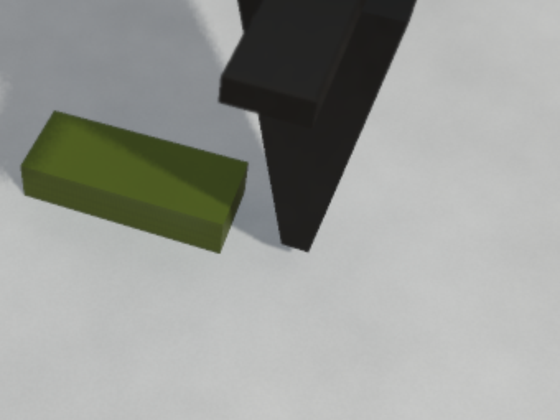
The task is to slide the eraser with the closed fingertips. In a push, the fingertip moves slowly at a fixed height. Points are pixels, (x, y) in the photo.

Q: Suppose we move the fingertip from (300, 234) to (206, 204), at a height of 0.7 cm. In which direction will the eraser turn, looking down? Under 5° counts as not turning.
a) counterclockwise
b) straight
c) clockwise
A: b
